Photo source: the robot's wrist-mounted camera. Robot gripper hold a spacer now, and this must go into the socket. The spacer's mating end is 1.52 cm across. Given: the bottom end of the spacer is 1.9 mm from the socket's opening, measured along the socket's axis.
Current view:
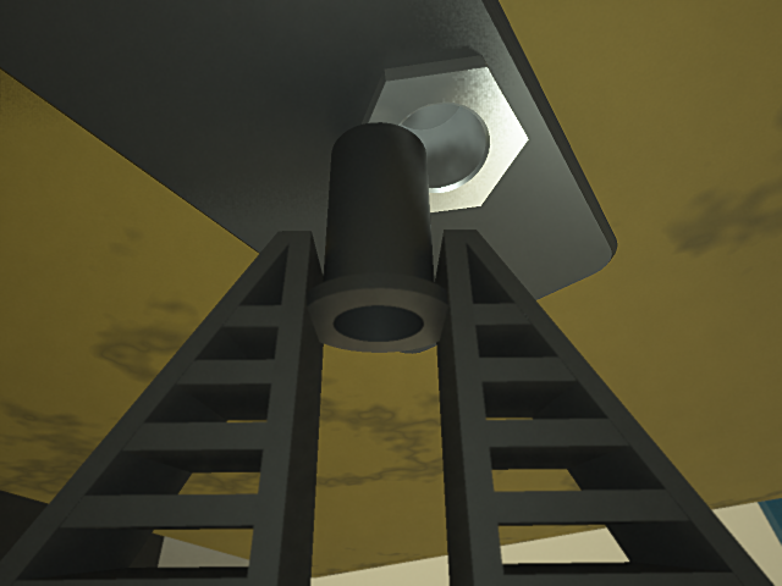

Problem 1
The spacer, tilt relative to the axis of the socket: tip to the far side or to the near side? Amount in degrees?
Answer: Near side, 12°

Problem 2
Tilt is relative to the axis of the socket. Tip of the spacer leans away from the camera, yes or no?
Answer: No

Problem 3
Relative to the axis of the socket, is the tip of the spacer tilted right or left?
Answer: Right

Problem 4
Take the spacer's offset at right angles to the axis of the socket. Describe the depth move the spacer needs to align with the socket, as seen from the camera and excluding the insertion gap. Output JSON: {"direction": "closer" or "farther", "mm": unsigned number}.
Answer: {"direction": "farther", "mm": 2}

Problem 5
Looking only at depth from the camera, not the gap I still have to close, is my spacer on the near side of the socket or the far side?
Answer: It's on the near side.
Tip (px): (379, 159)
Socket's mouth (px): (439, 151)
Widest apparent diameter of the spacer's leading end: 95 px
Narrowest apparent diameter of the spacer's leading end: 68 px
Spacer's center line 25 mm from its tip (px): (378, 299)
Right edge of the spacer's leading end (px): (426, 153)
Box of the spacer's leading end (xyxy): [331, 122, 426, 190]
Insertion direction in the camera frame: [-0.07, -0.75, 0.65]
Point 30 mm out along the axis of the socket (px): (473, 288)
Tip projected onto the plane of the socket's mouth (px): (378, 152)
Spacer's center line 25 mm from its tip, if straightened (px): (389, 273)
